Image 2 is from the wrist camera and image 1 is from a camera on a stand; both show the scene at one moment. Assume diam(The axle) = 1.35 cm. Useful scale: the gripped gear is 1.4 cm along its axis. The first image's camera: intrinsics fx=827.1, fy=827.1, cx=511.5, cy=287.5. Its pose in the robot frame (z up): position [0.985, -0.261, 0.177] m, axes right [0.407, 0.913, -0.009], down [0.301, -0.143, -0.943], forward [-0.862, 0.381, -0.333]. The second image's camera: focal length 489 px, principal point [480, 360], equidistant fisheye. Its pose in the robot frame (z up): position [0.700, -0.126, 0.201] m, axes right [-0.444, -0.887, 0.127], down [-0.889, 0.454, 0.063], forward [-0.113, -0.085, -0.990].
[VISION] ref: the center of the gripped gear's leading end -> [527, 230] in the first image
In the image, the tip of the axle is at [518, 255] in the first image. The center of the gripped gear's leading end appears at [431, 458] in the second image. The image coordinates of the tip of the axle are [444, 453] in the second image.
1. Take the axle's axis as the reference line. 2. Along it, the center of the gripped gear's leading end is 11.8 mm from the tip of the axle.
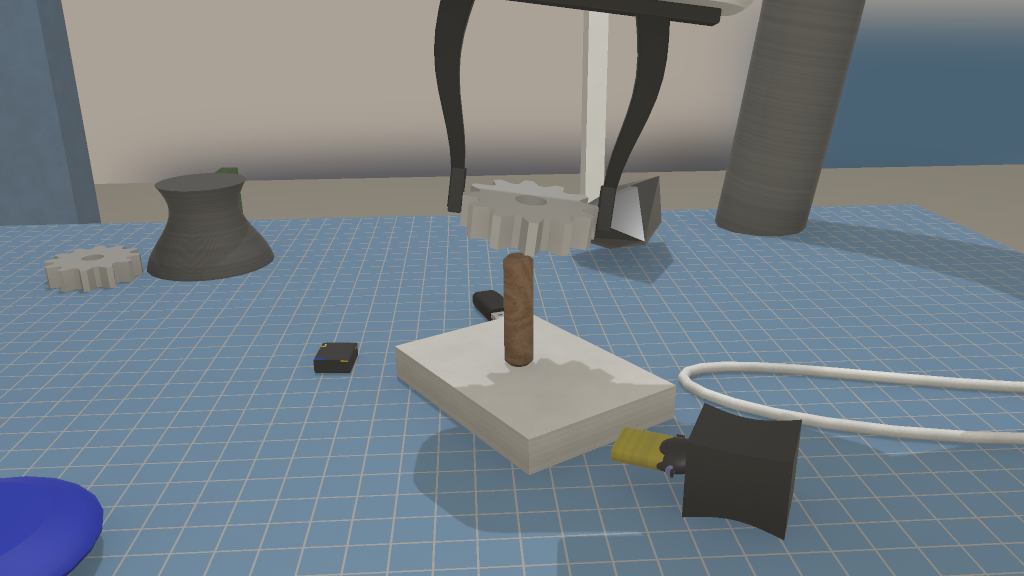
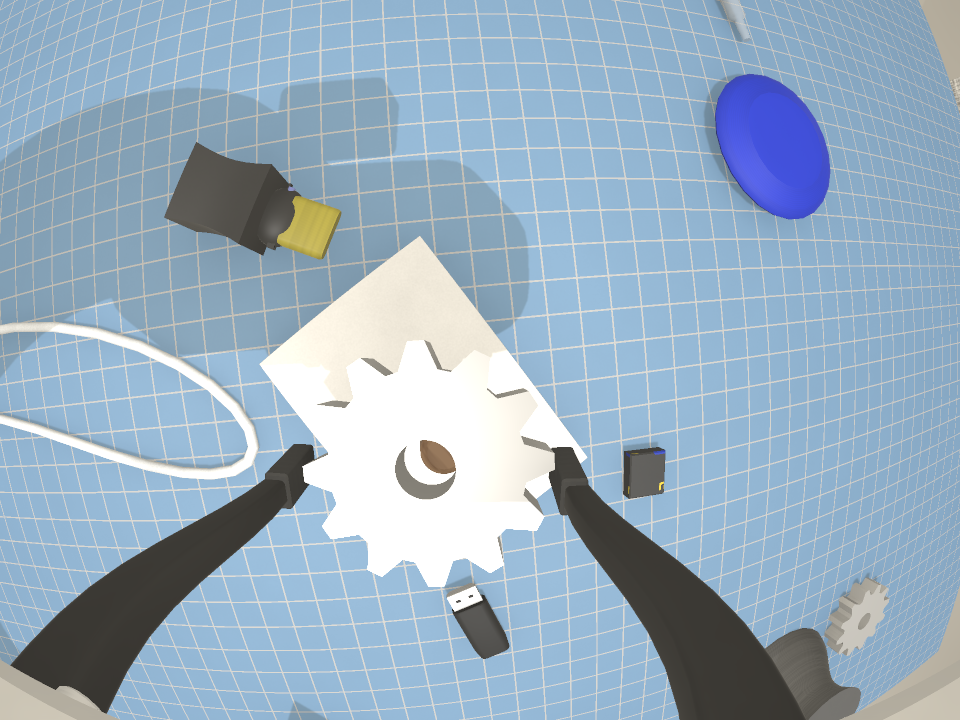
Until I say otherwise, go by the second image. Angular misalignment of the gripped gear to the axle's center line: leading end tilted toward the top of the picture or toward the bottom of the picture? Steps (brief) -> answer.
Leading end at [431, 458]
10 mm back along its center line: [427, 466]
If it were straight, that would be at [432, 469]
The difference has a component of 2.9 px toward the top of the picture
At about 4.07 px/mm, that's 2.9 / 4.07 = 0.7 mm
Its back end leans asin(0.7 / 10) = 4° that way, so its leading end points toward the bottom of the picture
Answer: down

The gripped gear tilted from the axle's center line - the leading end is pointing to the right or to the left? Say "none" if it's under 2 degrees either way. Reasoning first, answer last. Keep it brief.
Leading end at [431, 458]
10 mm back along its center line: [427, 466]
If it were straight, that would be at [432, 469]
The difference has a component of 5.4 px to the left
At about 4.27 px/mm, that's 5.4 / 4.27 = 1.3 mm
Its back end leans asin(1.3 / 10) = 7° that way, so its leading end points to the right
Answer: right

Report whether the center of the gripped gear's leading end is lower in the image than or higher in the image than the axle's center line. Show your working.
Leading end at [431, 458], axle at [444, 453]
Gap along the axis ≈ 11.8 mm
Pushed straight on, it lands at [430, 447]
Its miss has a component of 6.0 px toward the top of the picture
Scale that way ≈ 3.47 px/mm
Offset = 6.0 / 3.47 = 1.7 mm
Answer: higher
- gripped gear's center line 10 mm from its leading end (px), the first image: [529, 209]
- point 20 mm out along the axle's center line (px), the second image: [449, 473]
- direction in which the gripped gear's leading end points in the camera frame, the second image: [0.00, 0.01, 1.00]
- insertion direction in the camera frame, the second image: [-0.13, -0.06, 0.99]
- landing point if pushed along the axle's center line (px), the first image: [527, 256]
